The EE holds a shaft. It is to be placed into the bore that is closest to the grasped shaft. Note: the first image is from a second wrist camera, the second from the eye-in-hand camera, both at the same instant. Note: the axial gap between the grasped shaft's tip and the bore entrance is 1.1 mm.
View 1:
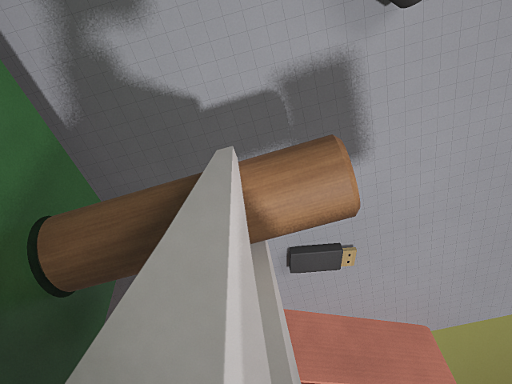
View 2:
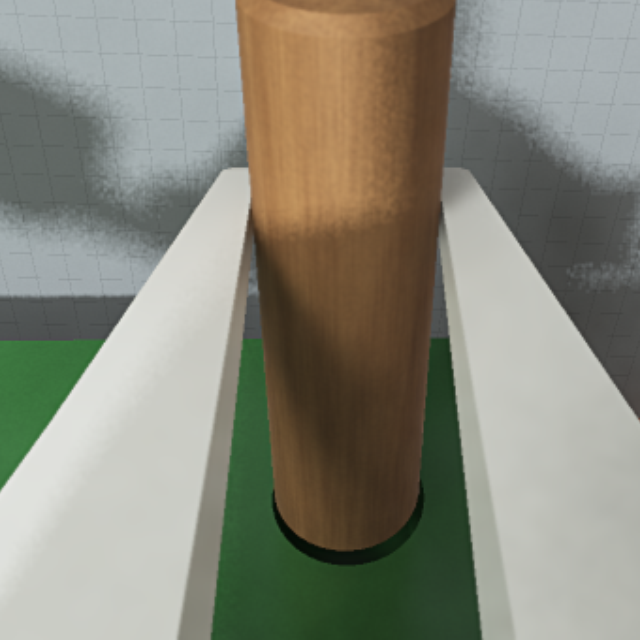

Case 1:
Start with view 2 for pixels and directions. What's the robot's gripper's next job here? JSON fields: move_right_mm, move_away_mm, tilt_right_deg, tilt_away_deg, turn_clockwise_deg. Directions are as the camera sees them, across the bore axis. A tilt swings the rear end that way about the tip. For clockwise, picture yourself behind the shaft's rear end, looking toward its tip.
{"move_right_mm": 0.3, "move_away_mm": -0.1, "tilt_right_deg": 0, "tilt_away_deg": 0, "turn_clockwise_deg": 0}
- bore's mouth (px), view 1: [58, 255]
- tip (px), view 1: [60, 254]
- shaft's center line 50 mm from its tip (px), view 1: [191, 217]
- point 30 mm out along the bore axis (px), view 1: [135, 234]
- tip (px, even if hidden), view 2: [346, 490]
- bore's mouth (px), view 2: [348, 494]
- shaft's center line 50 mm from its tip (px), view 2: [346, 301]
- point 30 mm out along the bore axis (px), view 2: [348, 390]
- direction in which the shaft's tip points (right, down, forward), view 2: [-0.02, 0.82, 0.58]
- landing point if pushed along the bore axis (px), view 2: [346, 494]
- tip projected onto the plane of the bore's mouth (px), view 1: [57, 255]
